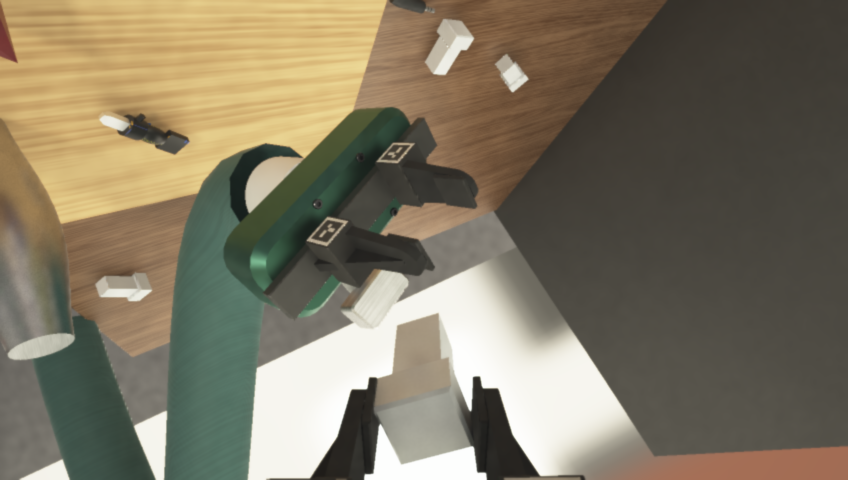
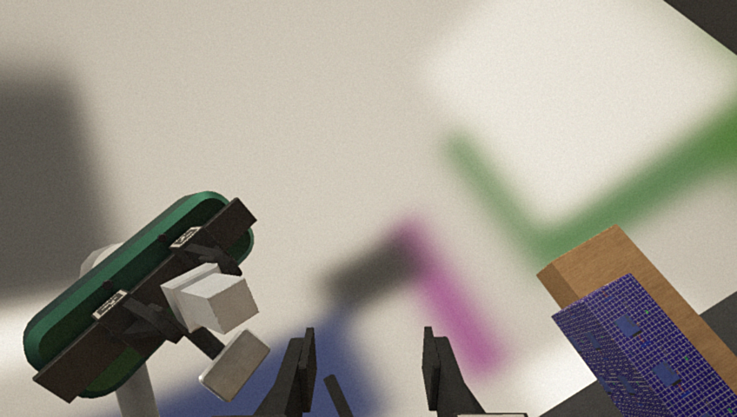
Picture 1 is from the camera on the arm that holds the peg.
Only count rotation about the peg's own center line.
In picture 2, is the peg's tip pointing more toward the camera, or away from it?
Toward
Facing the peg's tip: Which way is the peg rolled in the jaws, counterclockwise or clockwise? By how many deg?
19° clockwise
